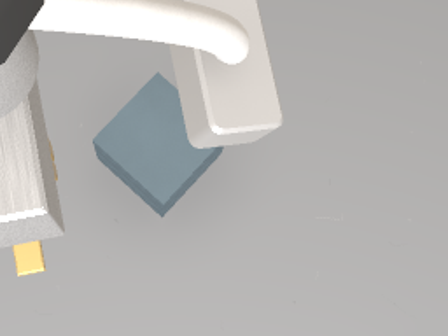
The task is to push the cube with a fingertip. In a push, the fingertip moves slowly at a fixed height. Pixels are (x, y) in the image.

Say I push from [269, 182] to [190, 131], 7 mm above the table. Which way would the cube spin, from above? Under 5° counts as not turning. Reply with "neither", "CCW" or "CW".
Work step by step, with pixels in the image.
In the image, it goes mostly left.
The center of mass is at [159, 147]. Projected to the push's height, it's at [159, 153].
The push's line passes above the center of mass.
Pushing left, above the center of mass, turns it counterclockwise.
Answer: CCW
